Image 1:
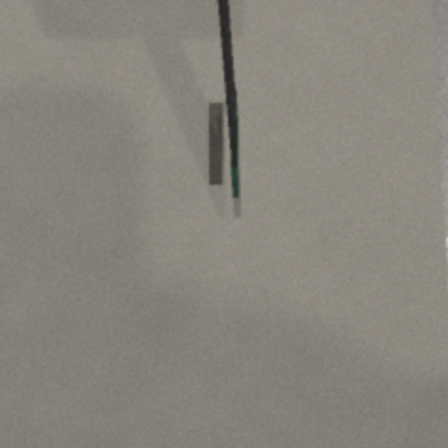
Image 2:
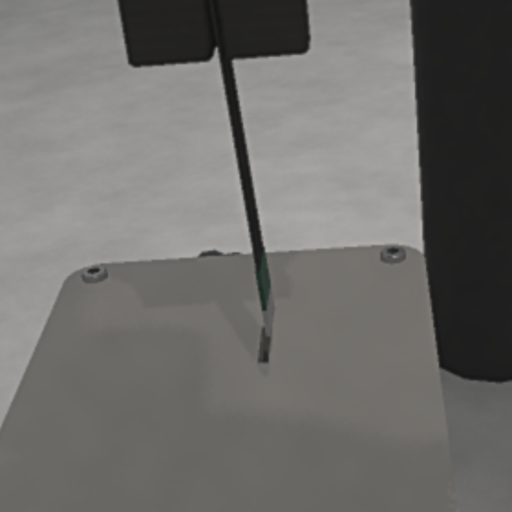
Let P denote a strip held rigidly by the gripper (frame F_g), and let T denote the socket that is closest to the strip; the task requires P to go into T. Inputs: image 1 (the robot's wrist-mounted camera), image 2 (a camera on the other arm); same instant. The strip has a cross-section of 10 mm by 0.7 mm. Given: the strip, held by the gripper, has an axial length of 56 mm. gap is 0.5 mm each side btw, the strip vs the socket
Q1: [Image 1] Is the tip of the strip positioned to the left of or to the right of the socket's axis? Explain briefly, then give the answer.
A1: Lower end at [237, 177], socket at [215, 142]
Gap along the axis ≈ 9.0 mm
Pushed straight in, it lands at [236, 212]
Its miss has a component of 21.6 px right
Scale that way ≈ 8.49 px/mm
Offset = 21.6 / 8.49 = 2.5 mm
Answer: right

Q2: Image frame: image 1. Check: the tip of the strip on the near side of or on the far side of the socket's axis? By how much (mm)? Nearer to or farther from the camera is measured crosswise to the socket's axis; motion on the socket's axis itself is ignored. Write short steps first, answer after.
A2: Image 1: lower end at [237, 177], socket at [215, 142]
Image 2: lower end at [270, 322], socket at [264, 343]
Let g be the gap along the axis, d the offset away from image 1's camera, and s the offset to the right in image 1
s ≈ 2.5 mm
In image 1 it looks -3.9 mm out along the axis: 0.46 g + 0.89 d - 0.01 s = -3.9
In image 2 it looks 3.0 mm out along the axis: 0.86 g + 0.5 d - 0.07 s = 3.0
Solving: g = 8.9 mm, d = -9.0 mm
Answer: 9.0 mm to the near side

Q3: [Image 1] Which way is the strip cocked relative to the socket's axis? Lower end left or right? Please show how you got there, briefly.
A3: Lower end at [237, 177]
20 mm back along its center line: [228, 68]
If it were straight, that would be at [240, 86]
The difference has a component of 12.2 px left
At about 10.29 px/mm, that's 12.2 / 10.29 = 1.2 mm
Its top leans asin(1.2 / 20) = 3° that way, so its lower end points right
Answer: right

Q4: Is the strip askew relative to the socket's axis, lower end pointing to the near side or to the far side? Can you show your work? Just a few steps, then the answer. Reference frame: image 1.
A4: Lower end at [237, 177]
20 mm back along its center line: [228, 68]
If it were straight, that would be at [240, 86]
The difference has a component of 18.3 px to the far side
At about 8.97 px/mm, that's 18.3 / 8.97 = 2.0 mm
Its top leans asin(2.0 / 20) = 6° that way, so its lower end points to the near side
Answer: near side
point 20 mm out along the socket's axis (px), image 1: [216, 53]
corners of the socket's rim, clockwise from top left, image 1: [209, 101], [222, 101], [222, 183], [208, 183]
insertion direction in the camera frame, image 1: [0.00, 0.38, 0.93]
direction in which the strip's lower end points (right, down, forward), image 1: [0.06, 0.47, 0.88]
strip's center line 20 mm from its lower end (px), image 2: [248, 191]
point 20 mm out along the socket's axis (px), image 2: [250, 228]
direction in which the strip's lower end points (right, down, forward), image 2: [0.14, 0.89, 0.43]
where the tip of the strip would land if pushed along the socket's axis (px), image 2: [277, 373]

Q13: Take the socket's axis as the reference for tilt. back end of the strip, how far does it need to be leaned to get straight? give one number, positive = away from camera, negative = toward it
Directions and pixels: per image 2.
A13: -6°

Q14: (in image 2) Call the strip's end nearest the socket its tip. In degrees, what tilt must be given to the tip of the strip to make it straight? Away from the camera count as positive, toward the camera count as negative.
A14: +6°

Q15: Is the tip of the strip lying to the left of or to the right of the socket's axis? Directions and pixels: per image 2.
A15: right
